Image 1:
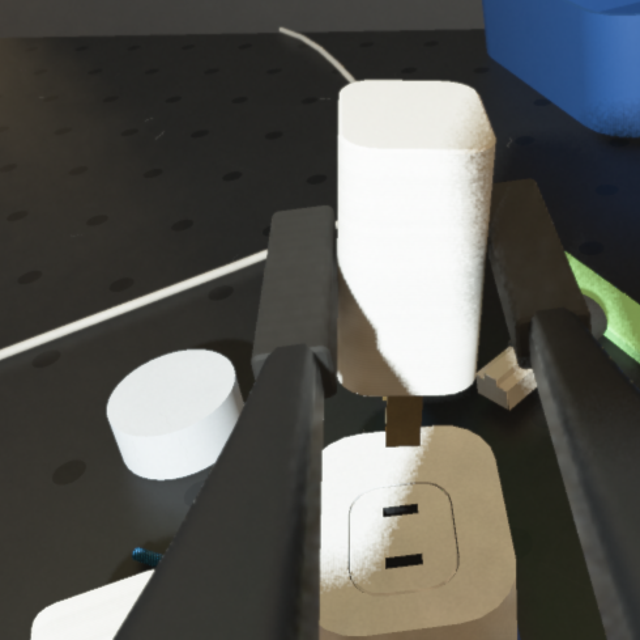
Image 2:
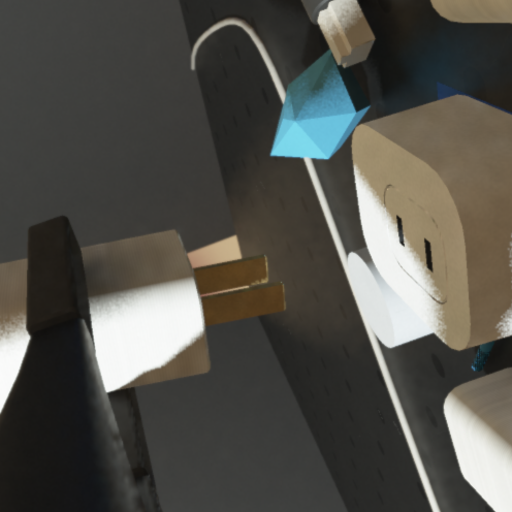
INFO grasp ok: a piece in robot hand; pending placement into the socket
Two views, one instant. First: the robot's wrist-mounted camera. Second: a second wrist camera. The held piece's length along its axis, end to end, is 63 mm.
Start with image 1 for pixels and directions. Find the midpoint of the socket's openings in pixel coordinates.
(402, 534)
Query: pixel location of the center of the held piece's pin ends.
(400, 421)
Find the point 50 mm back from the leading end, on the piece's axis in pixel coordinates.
(410, 183)
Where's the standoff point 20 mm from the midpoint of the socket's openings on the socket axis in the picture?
(395, 461)
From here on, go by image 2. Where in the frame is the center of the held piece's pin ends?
(275, 281)
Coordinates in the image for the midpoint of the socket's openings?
(414, 242)
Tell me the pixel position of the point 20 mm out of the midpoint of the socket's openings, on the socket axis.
(324, 269)
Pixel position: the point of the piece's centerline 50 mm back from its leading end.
(46, 326)
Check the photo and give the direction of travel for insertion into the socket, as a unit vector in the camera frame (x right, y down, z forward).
[0.96, -0.29, -0.03]
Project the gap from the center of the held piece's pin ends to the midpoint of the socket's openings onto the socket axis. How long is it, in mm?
31.4 mm
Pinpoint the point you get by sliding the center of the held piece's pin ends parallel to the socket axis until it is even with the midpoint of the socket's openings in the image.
(416, 238)
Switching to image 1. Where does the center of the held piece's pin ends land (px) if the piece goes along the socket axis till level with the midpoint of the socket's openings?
(411, 540)
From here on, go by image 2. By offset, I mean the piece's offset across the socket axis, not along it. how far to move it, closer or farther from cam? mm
farther, 2.3 mm
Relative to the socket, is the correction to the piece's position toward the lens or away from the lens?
Away from the lens
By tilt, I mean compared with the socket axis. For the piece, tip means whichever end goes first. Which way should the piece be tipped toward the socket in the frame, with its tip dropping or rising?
rising
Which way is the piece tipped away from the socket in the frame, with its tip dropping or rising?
dropping
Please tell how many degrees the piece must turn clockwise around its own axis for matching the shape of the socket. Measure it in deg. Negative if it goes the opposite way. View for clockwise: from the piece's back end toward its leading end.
0.0
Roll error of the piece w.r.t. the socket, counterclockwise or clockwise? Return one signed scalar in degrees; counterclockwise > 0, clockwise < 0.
0.0
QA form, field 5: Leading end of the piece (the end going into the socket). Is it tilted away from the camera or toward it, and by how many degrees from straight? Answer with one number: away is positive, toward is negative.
2.5°
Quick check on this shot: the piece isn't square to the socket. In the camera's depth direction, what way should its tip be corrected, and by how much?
Toward the camera, 2.5°
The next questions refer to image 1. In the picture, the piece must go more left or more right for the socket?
More left
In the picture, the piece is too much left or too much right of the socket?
Too much right
